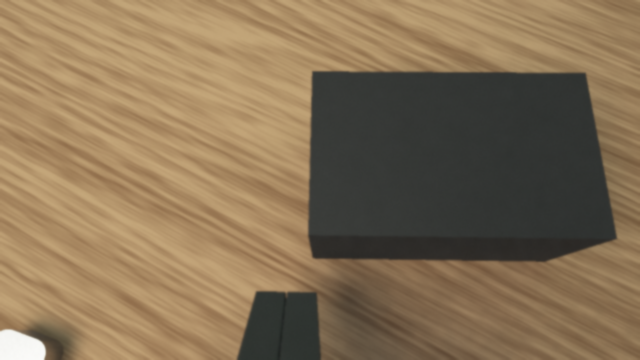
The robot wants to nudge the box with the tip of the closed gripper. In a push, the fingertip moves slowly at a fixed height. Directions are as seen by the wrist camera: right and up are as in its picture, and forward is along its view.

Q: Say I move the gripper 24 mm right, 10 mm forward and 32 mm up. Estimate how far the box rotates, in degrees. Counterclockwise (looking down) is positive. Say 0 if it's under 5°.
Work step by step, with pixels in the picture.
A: The push goes from [287, 312] to [377, 184].
In the picture, it goes mostly up.
The center of mass is at [437, 173]. Projected to the push's height, it's at [446, 160].
The push's line passes left of the center of mass.
Pushing up, left of the center of mass, turns it clockwise.
Answer: -18
